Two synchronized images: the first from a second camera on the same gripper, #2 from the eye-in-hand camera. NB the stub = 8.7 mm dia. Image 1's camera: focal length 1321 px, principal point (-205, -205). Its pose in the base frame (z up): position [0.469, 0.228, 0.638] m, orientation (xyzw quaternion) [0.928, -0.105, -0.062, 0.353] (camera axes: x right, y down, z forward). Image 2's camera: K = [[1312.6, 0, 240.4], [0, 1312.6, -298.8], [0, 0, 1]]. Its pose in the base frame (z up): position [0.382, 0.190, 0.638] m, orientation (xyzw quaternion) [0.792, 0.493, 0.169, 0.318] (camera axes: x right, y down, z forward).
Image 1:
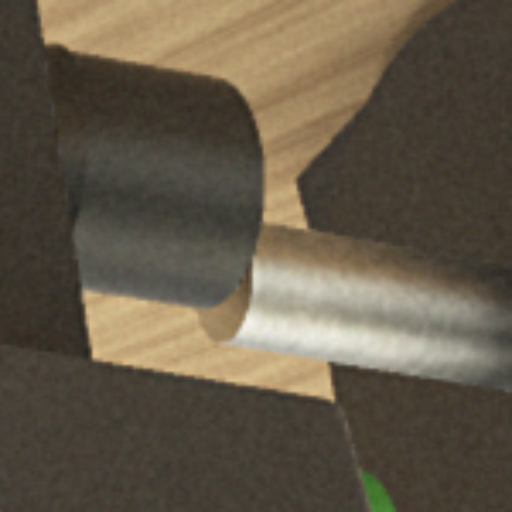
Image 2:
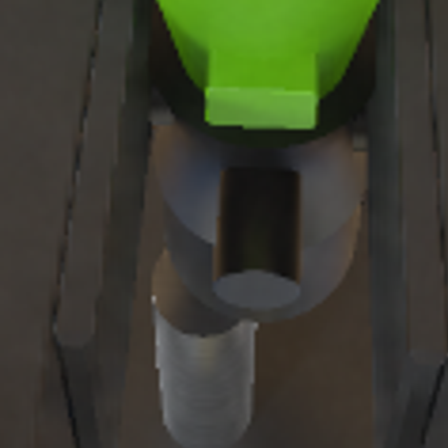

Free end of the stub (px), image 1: (221, 278)
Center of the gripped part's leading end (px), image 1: (209, 190)
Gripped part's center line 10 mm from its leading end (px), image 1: (75, 168)
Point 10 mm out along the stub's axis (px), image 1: (89, 256)
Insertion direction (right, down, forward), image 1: [0.97, 0.20, 0.13]
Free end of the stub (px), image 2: (204, 283)
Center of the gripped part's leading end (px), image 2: (260, 226)
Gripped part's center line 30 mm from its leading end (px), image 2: (265, 19)
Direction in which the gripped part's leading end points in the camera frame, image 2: [0.00, 0.74, 0.68]
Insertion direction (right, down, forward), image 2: [-0.01, 0.74, 0.67]
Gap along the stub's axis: 2 mm
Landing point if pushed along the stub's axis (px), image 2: (260, 239)
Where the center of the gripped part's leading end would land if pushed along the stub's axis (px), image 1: (239, 196)
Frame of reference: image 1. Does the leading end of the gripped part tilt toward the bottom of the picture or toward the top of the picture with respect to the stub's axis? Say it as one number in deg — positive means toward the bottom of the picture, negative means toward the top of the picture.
-0.5
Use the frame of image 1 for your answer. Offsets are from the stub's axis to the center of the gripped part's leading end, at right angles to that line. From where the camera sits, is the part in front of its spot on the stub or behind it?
in front
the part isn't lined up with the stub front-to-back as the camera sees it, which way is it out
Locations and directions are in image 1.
forward, toward the camera
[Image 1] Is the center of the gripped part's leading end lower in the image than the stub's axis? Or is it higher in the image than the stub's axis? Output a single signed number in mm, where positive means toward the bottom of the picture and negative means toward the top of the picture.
-6
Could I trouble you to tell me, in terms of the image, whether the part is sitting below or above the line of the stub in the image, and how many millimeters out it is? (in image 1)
Above, 6 mm
